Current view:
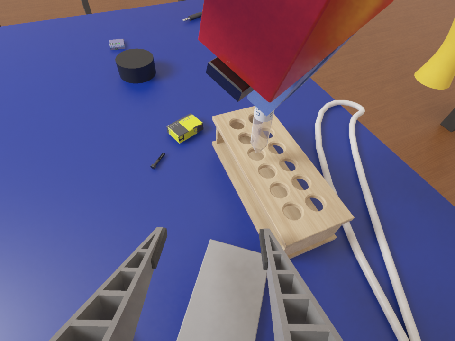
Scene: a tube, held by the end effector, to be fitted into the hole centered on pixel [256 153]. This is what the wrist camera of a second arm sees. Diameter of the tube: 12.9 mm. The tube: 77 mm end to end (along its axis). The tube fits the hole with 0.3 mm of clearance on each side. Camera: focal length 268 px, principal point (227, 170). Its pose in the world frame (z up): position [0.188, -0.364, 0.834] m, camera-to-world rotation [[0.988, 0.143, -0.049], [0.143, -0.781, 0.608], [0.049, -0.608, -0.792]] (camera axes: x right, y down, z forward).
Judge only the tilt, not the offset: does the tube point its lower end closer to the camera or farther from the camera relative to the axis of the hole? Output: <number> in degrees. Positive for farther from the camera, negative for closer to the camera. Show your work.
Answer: If it were straight, the tube would be seen about 42° from end-on
It's seen about 41° from end-on
Its upper end leans 42 - 41 = 1° closer to the camera, so its lower end points farther from the camera
Final answer: +1
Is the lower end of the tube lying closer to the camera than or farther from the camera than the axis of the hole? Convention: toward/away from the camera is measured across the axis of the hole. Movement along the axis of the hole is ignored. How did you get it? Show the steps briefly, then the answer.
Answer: Lower end at (257, 151), hole at (256, 153)
Gap along the axis ≈ 10.1 mm
Pushed straight in, it lands at (255, 160)
Its miss has a component of 6.7 px closer to the camera
Scale that way ≈ 0.91 px/mm
Offset = 6.7 / 0.91 = 7.4 mm
Final answer: closer
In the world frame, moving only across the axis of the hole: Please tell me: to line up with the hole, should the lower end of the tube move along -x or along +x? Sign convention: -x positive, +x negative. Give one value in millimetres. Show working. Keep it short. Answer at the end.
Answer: Move right ≈ -0.4 mm, along [1.00, -0.08, 0.00]
Move farther from the camera ≈ 7.4 mm, along [0.08, 1.00, 0.00]
x: -0.4 × 1.0 + 7.4 × 0.08 = 0.2 mm
Final answer: -0.2
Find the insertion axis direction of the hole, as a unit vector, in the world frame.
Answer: [0.00, 0.00, -1.00]
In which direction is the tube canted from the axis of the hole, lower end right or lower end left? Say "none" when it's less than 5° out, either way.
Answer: none
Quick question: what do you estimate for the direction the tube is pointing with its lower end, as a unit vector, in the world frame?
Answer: [0.03, 0.03, -1.00]
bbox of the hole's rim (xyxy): [248, 147, 264, 159]
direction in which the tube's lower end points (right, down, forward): [-0.01, 0.59, 0.81]
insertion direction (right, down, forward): [-0.05, 0.61, 0.79]
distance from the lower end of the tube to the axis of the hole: 7.4 mm
